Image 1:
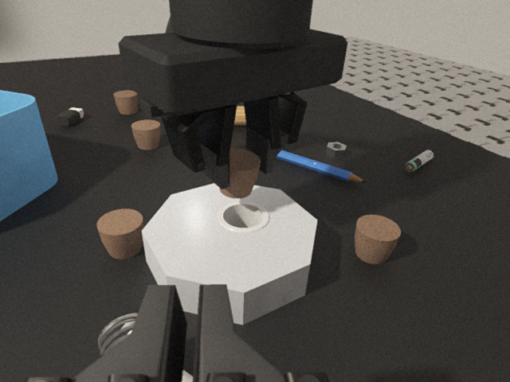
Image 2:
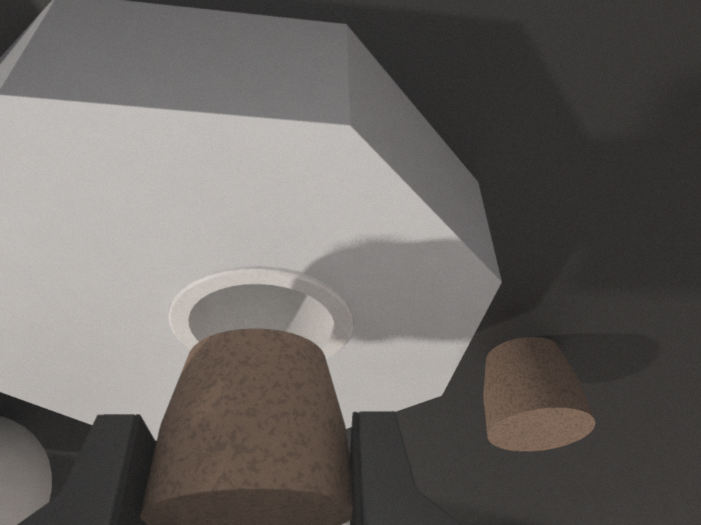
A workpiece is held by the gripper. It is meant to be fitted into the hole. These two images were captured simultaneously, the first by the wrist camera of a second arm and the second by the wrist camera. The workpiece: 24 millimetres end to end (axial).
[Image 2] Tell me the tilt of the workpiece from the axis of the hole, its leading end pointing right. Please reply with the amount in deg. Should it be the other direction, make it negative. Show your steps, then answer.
Leading end at [257, 361]
20 mm back along its center line: [251, 489]
If it were straight, that would be at [246, 487]
The difference has a component of 5.3 px right
At about 7.16 px/mm, that's 5.3 / 7.16 = 0.7 mm
Its rear end leans asin(0.7 / 20) = 2° that way, so its leading end points left
Final answer: -2
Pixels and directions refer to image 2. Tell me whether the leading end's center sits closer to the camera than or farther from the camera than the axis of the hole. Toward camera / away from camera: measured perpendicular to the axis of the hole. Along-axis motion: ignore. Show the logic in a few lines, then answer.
Image 2: leading end at [257, 361], hole at [262, 327]
Image 1: leading end at [235, 189], hole at [243, 215]
Let g be the gap along the axis, d the offset away from image 2's camera, and s the offset to the right in image 2
s ≈ -0.3 mm
In image 2 it looks 5.5 mm out along the axis: 0.84 g + 0.54 d = 5.5
In image 1 it looks 17.6 mm out along the axis: 0.81 g - 0.52 d + 0.28 s = 17.6
Solving: g = 14.2 mm, d = -11.9 mm
Final answer: closer
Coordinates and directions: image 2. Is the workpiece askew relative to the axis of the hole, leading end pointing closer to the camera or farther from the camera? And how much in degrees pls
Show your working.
Leading end at [257, 361]
20 mm back along its center line: [251, 489]
If it were straight, that would be at [246, 487]
The difference has a component of 2.8 px farther from the camera
At about 2.4 px/mm, that's 2.8 / 2.4 = 1.2 mm
Its rear end leans asin(1.2 / 20) = 3° that way, so its leading end points closer to the camera
Final answer: 3 degrees closer
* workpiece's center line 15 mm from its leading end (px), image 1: [237, 170]
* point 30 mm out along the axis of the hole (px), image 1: [244, 177]
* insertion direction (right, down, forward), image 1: [-0.04, 0.84, 0.53]
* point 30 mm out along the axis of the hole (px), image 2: [248, 485]
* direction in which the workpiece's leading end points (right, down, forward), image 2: [-0.05, -0.81, 0.58]
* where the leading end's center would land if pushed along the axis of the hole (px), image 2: [264, 291]
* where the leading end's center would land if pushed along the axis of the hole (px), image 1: [235, 206]
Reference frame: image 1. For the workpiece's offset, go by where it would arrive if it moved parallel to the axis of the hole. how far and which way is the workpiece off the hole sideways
5.8 mm left
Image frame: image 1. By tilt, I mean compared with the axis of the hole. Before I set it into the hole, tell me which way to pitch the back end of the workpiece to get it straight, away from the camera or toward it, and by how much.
Away from the camera by 2°
